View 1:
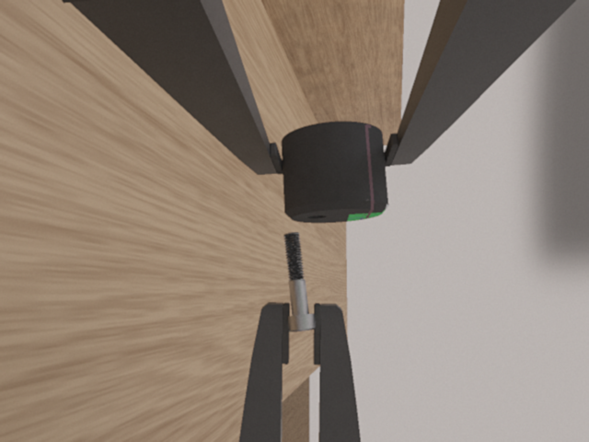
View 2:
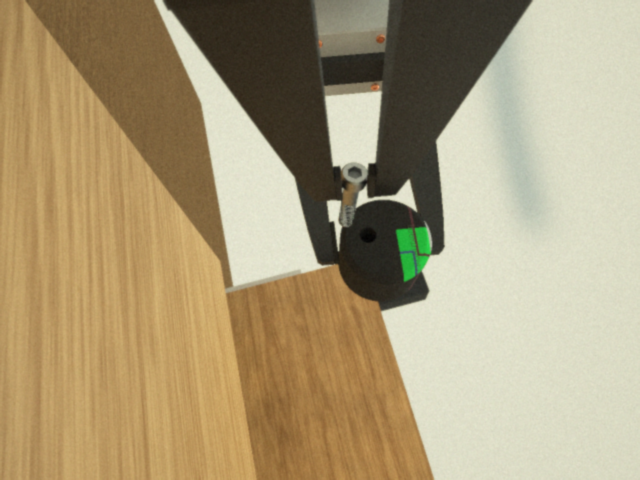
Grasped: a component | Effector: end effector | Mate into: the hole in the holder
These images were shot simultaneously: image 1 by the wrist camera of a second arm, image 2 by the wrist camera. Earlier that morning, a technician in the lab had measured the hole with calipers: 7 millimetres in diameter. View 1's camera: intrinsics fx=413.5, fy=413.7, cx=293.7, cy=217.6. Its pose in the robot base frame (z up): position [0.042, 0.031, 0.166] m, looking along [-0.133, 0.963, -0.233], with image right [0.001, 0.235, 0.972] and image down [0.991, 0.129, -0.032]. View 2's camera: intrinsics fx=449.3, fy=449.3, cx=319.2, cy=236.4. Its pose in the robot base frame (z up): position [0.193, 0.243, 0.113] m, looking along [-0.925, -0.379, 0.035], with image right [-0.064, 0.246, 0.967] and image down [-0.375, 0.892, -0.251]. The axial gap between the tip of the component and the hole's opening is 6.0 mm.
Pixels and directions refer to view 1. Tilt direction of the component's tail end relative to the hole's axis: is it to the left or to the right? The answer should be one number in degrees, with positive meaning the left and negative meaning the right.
-3.7
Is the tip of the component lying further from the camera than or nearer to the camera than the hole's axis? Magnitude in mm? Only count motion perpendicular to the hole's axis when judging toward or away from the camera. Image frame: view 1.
nearer, 4.0 mm
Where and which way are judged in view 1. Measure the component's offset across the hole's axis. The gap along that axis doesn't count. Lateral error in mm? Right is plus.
-9.3 mm
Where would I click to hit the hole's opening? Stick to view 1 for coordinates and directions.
(316, 217)
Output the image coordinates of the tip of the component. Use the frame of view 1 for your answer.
(291, 233)
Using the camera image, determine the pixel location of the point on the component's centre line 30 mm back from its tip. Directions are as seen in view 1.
(301, 320)
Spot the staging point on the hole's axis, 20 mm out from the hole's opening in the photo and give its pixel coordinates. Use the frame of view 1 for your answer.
(320, 272)
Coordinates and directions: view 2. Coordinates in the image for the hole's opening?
(368, 235)
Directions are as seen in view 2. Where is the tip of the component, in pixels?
(345, 221)
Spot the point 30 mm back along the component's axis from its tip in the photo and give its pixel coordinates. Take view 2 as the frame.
(353, 178)
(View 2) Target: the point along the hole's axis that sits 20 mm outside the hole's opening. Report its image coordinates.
(372, 213)
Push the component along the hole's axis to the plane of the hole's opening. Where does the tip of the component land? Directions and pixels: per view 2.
(344, 227)
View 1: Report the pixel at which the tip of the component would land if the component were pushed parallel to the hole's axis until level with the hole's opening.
(290, 216)
